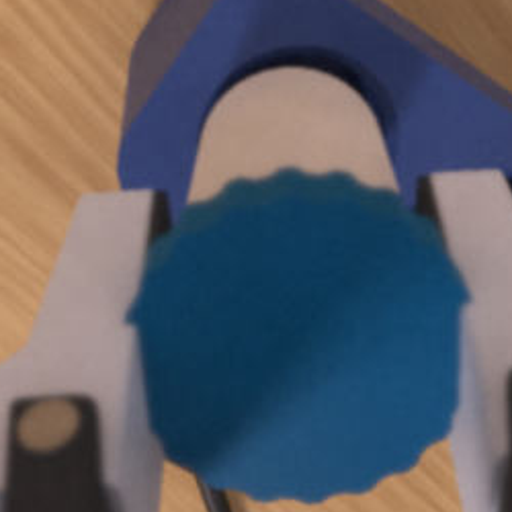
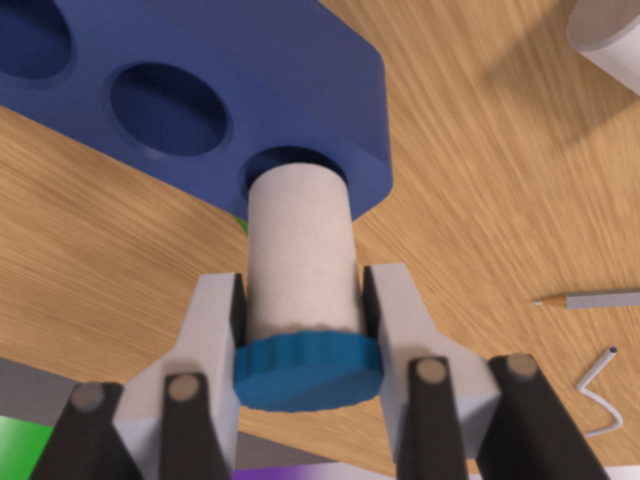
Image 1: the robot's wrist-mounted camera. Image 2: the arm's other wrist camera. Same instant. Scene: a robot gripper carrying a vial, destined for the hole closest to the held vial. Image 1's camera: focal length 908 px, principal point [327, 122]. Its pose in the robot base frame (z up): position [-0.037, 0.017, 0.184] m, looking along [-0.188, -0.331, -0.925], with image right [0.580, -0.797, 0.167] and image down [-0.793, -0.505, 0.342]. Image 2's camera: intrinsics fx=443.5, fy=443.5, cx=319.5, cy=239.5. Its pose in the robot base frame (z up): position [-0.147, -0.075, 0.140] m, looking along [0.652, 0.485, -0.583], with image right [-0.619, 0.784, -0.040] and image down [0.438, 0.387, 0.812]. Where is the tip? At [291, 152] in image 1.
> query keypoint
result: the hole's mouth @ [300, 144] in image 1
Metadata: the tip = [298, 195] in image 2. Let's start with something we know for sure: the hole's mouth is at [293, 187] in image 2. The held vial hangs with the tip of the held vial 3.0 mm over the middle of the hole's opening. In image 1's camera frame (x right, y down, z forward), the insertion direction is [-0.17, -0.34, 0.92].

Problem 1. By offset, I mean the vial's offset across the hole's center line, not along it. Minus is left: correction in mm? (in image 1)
2 mm

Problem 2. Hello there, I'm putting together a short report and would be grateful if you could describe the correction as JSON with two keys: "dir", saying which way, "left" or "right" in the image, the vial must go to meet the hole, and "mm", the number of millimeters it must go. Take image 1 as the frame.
{"dir": "right", "mm": 2}

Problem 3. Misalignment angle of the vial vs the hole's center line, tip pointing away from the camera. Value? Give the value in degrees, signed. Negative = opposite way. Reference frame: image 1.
3

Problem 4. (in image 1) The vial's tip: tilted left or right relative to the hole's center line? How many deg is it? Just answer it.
right, 6°

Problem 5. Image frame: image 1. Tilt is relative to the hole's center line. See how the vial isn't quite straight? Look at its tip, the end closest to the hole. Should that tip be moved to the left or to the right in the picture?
Left

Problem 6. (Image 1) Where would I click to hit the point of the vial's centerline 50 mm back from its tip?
[301, 340]

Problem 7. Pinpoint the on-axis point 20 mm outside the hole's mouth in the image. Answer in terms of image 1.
[321, 199]

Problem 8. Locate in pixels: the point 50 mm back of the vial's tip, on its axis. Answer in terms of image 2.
[308, 376]

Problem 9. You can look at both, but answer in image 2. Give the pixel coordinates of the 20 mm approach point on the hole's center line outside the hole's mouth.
[287, 246]

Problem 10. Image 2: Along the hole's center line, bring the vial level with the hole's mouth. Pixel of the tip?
[299, 187]

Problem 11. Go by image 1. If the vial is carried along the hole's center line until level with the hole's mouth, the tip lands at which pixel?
[289, 145]

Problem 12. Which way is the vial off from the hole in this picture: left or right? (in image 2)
right

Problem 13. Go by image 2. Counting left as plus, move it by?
2 mm
